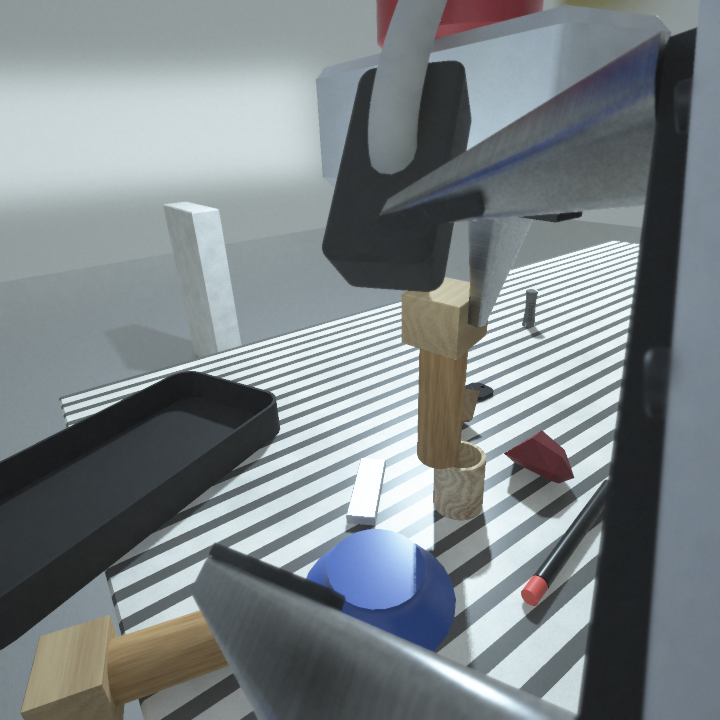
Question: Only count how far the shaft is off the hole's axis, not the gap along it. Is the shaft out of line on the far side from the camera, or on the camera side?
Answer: On the camera side, 5.4 mm.
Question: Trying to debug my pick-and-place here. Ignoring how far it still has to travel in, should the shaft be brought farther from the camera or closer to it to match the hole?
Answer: Farther
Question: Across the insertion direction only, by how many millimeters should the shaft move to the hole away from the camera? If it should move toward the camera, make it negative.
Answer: +5.4 mm
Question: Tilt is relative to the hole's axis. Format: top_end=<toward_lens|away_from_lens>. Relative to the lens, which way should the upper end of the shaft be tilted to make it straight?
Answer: top_end=away_from_lens
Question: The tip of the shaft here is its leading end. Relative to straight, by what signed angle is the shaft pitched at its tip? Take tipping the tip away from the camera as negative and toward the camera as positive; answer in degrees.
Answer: -4°
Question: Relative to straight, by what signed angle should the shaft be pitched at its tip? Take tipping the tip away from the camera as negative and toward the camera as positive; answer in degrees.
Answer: +4°
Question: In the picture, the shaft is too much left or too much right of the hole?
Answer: Too much left
